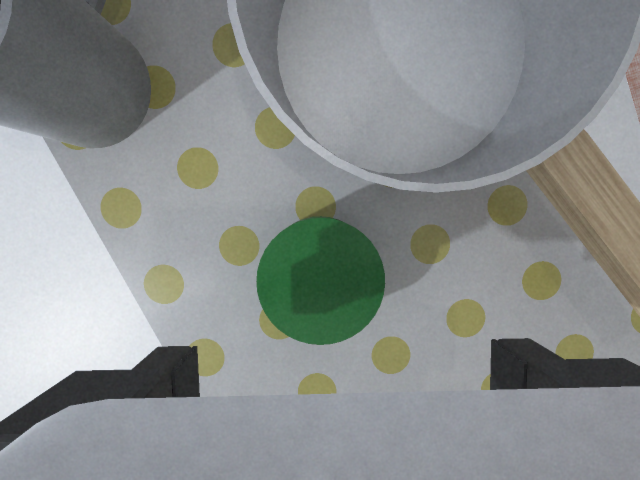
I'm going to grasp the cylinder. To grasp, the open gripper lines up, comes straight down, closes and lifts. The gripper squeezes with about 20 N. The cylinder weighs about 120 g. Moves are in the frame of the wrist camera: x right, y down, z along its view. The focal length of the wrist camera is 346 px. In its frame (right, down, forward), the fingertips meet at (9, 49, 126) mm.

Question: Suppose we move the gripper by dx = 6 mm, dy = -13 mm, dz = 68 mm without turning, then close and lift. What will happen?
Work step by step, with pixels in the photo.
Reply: Open fingertips: (251, 305) and (440, 301)
Their height above the table: 20 mm
Way in: clear.
The fingers overlap it by 22 mm from their tips.
Width at the pads: 62 mm
Once gripped, the pads press on it about 15° from head-on.
Weight: about 120 g
Center of mass: (320, 274), 17 mm horizontally from the middle of where it's gripped
The pads can hold that.
Answer: It's held firmly, and lifts cleanly.

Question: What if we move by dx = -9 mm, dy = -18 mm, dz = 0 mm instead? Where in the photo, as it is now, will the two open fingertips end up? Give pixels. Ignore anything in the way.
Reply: (174, 327) and (464, 320)

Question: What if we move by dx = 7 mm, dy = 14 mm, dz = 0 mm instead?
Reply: (217, 416) and (508, 409)

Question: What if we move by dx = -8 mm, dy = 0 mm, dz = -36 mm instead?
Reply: (121, 432) and (526, 421)

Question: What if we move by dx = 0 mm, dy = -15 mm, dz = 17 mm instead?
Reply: (213, 323) and (469, 317)
